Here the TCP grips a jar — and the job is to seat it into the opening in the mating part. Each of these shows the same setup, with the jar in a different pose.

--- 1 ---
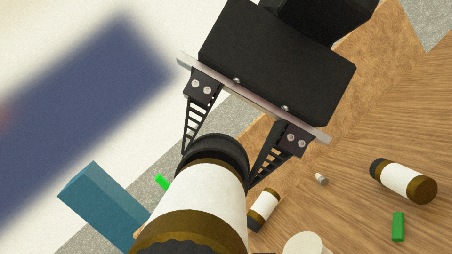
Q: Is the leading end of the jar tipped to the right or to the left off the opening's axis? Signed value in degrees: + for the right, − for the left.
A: 0

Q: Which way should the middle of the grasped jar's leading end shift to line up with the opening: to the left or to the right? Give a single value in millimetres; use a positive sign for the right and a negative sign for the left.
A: 0.0

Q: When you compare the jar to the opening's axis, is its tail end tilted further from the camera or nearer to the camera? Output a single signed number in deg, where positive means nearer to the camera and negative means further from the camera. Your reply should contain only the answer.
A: 0
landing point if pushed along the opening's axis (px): [211, 183]
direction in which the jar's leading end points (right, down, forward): [0.04, -0.17, 0.98]

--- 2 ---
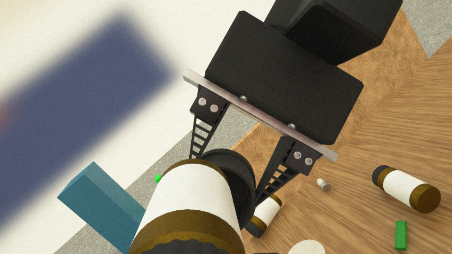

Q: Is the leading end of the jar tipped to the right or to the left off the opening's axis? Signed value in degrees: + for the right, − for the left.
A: -7

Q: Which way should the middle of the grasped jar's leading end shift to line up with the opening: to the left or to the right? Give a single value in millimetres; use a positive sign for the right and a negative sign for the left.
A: 14.8

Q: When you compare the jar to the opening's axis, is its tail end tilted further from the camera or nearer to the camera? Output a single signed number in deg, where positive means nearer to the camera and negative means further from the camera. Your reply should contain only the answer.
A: 2
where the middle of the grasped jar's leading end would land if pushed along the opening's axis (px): [196, 185]
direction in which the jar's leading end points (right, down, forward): [-0.08, -0.17, 0.98]

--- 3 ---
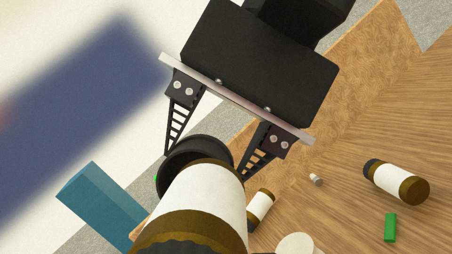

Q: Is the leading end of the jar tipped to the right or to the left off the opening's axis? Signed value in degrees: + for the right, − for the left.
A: 0

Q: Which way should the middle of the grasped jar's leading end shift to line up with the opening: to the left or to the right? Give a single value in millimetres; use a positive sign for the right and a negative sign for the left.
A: -9.9

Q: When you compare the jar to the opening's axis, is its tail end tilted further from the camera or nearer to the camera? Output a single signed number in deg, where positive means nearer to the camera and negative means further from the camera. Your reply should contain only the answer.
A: 0
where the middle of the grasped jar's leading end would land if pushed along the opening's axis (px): [210, 184]
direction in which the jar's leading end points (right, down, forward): [0.04, -0.17, 0.98]

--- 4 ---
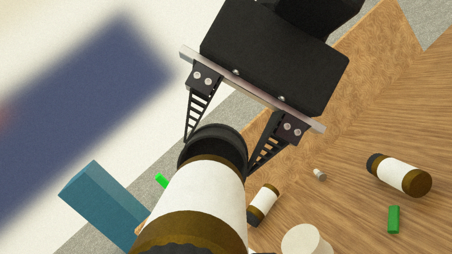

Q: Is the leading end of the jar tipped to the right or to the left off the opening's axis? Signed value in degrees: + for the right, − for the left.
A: -1

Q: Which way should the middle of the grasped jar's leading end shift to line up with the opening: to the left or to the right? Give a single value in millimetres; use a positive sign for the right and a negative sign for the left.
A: -0.9

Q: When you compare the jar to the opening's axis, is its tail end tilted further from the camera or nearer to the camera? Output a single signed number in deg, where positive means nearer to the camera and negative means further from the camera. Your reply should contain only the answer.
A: -2
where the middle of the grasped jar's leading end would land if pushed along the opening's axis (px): [212, 173]
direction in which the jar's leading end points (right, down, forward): [0.04, -0.21, 0.98]

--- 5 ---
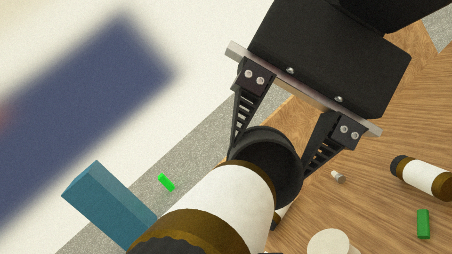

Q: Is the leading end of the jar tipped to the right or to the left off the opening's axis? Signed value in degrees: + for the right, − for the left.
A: 14

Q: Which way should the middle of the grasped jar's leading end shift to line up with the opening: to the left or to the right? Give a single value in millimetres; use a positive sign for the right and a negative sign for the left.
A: 15.2

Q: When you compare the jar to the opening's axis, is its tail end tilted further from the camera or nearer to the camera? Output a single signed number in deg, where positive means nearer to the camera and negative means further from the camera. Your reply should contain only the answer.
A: 2
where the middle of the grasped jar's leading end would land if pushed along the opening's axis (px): [239, 185]
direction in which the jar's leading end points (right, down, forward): [0.29, -0.16, 0.94]

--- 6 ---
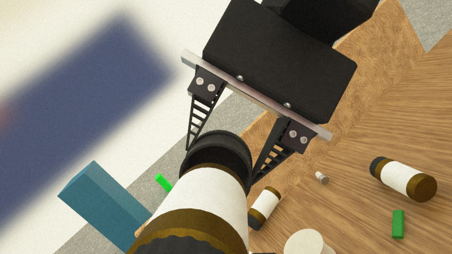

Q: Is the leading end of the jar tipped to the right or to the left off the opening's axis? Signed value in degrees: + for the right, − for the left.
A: 1

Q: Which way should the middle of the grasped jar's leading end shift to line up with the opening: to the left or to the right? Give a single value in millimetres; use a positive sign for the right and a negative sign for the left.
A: 0.3

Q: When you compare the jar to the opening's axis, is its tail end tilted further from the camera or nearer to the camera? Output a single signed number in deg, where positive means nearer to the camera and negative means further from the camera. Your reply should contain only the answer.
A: 3
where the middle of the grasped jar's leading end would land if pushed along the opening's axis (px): [213, 185]
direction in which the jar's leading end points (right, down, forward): [0.06, -0.12, 0.99]

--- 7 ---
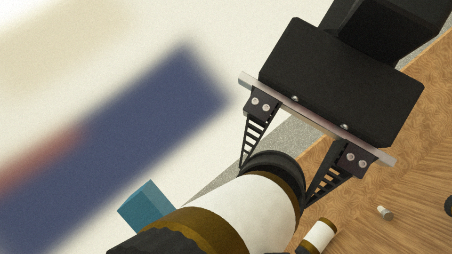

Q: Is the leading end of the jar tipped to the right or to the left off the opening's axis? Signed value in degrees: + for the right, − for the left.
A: 14

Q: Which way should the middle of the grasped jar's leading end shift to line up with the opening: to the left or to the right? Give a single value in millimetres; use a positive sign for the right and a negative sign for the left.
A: 0.7
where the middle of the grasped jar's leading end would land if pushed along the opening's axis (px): [266, 194]
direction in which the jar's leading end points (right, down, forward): [0.47, -0.06, 0.88]

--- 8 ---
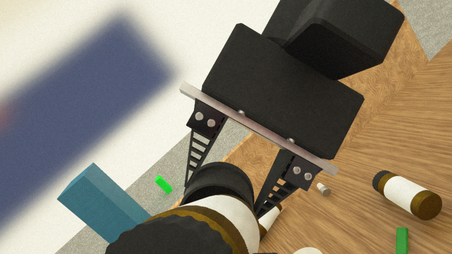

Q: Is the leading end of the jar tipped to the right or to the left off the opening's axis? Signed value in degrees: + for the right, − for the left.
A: 10

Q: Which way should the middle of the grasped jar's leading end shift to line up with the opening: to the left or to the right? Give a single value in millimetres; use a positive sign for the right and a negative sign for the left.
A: -5.7

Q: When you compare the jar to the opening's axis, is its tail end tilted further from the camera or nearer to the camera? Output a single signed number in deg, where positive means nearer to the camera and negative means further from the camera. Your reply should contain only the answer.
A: 19
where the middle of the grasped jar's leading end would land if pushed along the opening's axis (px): [225, 222]
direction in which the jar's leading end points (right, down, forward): [0.17, 0.17, 0.97]
